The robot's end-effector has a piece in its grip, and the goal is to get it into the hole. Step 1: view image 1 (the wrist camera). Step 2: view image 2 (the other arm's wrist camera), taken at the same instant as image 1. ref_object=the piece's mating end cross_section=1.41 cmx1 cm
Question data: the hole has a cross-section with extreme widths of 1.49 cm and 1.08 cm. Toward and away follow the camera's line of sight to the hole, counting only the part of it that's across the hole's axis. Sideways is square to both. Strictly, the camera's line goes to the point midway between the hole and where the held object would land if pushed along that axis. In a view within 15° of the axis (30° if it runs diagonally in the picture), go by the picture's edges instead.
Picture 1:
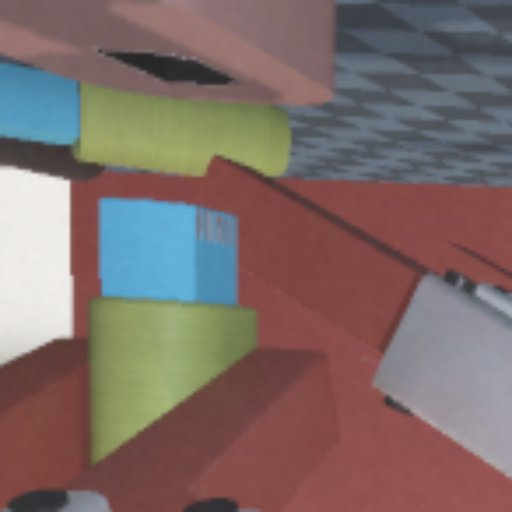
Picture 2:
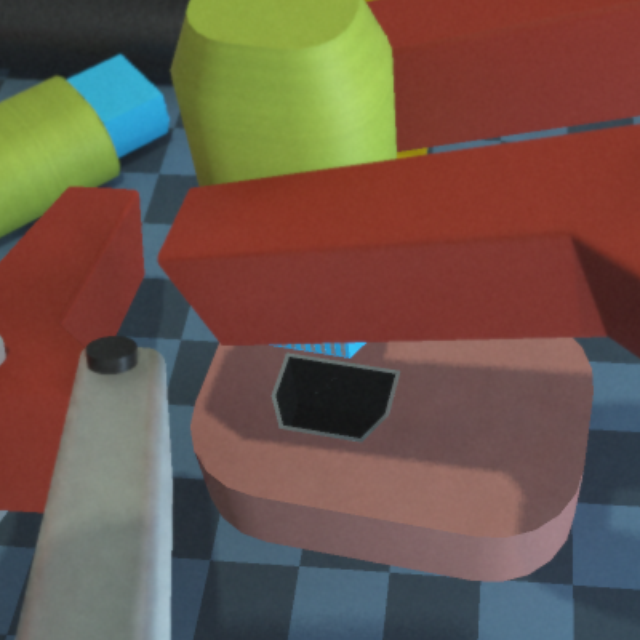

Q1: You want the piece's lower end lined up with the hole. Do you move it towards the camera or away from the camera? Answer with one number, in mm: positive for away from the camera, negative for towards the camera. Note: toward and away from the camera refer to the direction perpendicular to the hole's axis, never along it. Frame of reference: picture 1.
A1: -0.2
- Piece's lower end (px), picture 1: (176, 207)
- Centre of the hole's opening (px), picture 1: (175, 69)
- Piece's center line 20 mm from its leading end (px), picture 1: (177, 370)
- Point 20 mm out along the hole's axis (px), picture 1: (176, 235)
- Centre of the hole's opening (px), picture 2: (332, 397)
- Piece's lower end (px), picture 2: (320, 319)
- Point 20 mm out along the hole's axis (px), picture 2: (318, 302)
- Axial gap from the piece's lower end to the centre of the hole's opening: 16.6 mm
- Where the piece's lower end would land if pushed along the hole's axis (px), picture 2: (331, 396)
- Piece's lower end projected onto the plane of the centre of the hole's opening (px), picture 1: (175, 69)
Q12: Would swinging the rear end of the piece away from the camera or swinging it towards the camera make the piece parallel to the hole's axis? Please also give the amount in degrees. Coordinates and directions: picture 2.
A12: 0.0 deg
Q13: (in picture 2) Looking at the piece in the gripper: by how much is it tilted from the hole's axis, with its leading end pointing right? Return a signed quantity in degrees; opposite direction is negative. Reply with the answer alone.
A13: 0.0
